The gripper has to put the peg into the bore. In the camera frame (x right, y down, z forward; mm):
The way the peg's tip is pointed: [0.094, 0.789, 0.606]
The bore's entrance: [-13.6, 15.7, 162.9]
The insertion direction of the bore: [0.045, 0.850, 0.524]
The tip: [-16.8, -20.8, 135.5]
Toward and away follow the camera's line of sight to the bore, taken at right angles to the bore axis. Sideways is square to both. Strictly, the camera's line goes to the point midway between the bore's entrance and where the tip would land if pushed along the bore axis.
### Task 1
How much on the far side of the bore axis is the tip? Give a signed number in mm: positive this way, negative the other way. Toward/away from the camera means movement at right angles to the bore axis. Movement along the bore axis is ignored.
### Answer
-4
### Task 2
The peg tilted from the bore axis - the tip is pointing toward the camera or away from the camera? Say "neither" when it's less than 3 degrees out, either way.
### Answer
Away
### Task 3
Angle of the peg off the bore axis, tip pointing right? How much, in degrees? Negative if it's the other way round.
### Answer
4
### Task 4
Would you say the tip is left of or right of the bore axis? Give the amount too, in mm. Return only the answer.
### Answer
Left, 2 mm
